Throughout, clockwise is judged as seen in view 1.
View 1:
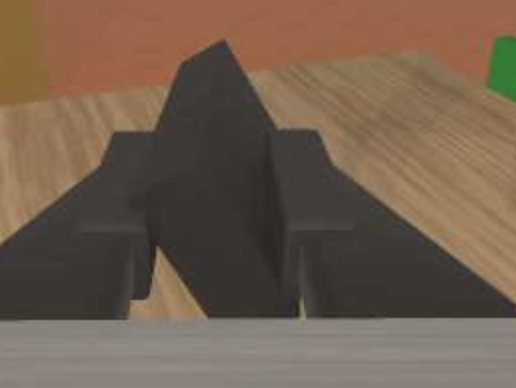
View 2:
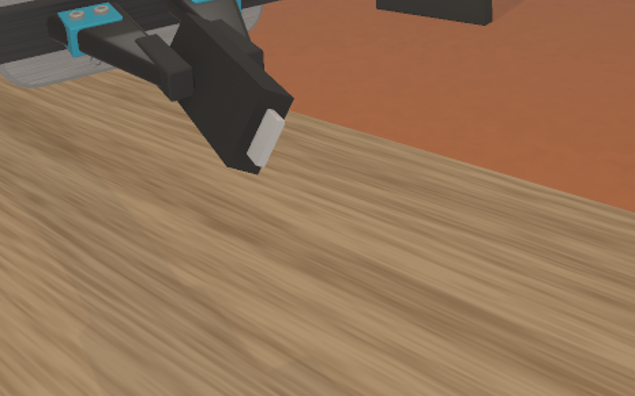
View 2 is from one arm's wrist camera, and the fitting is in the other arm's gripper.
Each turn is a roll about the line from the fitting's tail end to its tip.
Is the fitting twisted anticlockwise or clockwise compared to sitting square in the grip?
Anticlockwise
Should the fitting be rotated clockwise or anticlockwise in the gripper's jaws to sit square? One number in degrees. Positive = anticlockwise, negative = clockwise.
-30.3
